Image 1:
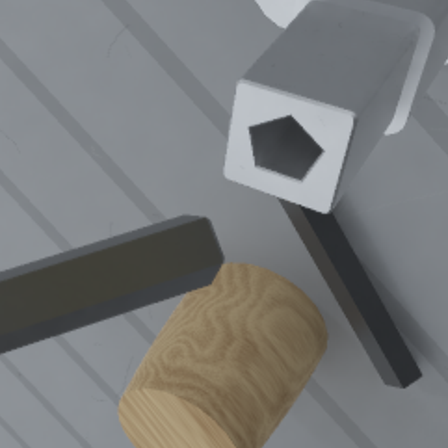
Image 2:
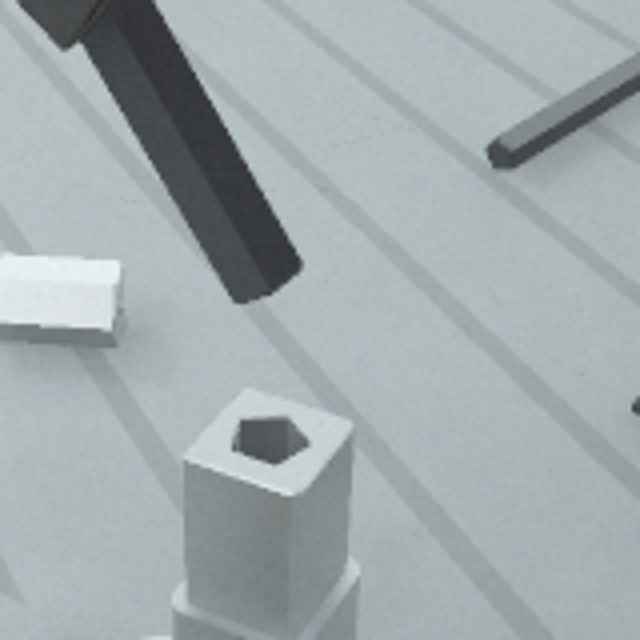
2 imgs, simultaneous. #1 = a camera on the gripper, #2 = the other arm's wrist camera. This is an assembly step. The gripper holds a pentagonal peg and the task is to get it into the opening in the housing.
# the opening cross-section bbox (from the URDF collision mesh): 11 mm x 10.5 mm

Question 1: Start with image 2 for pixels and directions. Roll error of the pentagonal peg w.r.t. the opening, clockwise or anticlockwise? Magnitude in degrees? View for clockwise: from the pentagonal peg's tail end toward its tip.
0°

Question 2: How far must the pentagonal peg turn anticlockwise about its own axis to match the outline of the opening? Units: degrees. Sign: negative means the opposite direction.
0

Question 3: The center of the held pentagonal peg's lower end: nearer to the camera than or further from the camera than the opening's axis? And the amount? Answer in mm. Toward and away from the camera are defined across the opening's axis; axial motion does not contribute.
further, 0.1 mm

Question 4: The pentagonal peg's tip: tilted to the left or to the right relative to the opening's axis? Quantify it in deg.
right, 30°

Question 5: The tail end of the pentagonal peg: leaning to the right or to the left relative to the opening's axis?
left

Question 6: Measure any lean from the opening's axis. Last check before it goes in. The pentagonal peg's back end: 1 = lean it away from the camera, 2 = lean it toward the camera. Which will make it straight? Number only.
2

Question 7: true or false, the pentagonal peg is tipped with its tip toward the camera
true
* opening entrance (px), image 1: (283, 149)
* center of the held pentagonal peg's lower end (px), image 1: (207, 245)
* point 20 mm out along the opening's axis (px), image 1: (223, 227)
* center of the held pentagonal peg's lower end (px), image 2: (270, 286)
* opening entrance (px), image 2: (269, 438)
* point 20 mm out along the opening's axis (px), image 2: (272, 314)
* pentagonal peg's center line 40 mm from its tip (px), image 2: (108, 5)
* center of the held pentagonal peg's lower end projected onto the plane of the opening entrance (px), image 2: (268, 437)
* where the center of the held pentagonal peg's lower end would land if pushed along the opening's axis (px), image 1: (282, 148)
